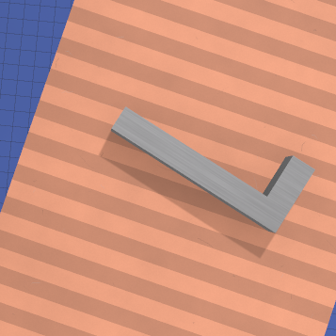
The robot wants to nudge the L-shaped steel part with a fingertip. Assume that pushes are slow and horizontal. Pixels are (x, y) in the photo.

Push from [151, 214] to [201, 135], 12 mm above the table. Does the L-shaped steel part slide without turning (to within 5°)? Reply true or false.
false
